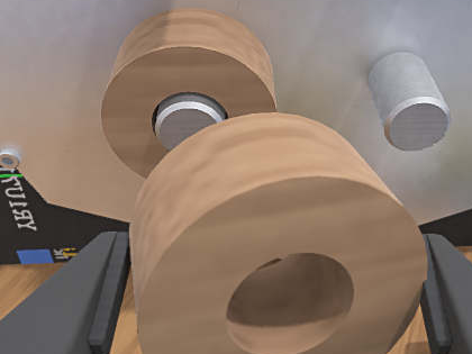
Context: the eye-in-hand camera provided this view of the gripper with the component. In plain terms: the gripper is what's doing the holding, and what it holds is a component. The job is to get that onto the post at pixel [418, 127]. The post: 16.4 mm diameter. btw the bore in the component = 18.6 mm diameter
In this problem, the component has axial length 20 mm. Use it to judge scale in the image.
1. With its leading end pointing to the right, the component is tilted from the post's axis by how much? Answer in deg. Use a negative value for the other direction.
-14
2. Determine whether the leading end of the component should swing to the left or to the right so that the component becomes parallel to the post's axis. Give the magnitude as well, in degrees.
14° right
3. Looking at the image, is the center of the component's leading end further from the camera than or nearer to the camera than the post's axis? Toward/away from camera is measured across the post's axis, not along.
nearer
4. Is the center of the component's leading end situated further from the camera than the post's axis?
no
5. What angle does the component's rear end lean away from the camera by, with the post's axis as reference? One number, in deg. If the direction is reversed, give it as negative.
-7
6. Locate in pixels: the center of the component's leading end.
(257, 225)
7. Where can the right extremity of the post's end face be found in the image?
(447, 120)
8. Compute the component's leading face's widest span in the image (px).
250
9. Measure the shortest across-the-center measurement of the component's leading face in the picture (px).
199
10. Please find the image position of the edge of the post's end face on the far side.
(421, 149)
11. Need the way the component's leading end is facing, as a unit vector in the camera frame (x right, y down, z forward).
[-0.28, -0.45, 0.85]
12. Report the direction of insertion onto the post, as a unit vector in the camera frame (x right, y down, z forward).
[-0.07, -0.62, 0.78]
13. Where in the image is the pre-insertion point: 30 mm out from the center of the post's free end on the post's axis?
(455, 214)
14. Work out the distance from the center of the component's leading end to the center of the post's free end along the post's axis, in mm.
41.9
